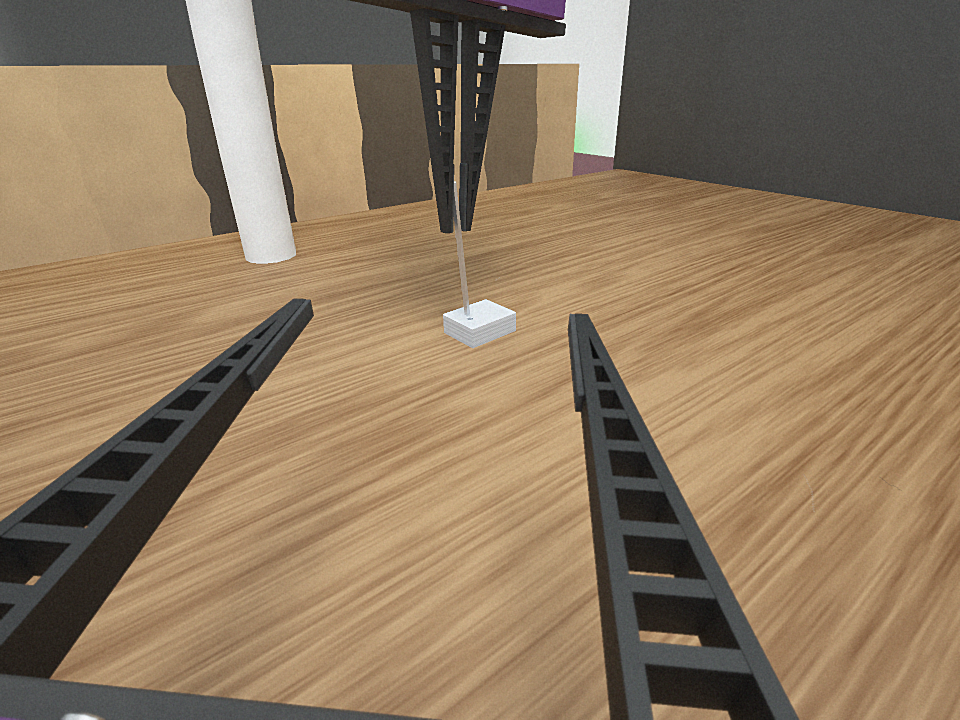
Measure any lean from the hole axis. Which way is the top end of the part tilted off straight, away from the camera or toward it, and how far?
Toward the camera, 4.1 degrees

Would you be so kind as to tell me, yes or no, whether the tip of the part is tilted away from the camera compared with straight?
Yes

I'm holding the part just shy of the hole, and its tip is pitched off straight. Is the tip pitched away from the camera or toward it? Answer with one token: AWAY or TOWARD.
AWAY

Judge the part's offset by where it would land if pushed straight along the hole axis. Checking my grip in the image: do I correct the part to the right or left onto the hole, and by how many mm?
Right, 1.5 mm

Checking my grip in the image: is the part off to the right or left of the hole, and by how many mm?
Left, 1.5 mm

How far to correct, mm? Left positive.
-1.5 mm

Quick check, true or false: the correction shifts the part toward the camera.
True

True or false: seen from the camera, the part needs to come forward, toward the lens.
True

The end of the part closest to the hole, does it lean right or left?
It leans right.
